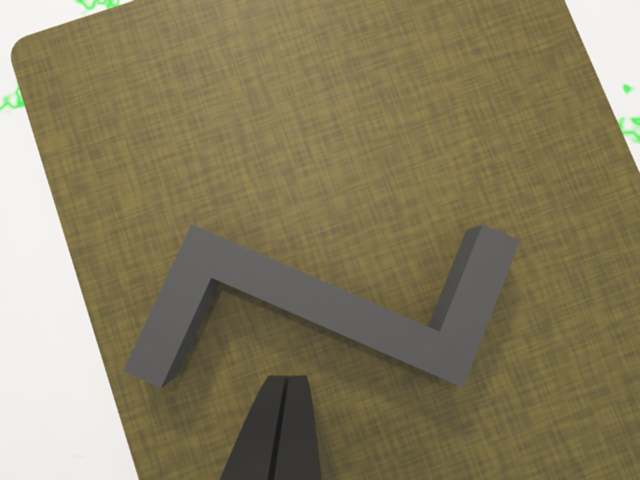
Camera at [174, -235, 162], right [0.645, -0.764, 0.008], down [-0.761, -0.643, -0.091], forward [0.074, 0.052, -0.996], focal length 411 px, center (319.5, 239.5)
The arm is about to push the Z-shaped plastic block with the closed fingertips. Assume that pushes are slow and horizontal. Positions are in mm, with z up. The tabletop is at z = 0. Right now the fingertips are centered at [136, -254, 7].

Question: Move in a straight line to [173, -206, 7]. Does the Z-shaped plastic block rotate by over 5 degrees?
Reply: Yes
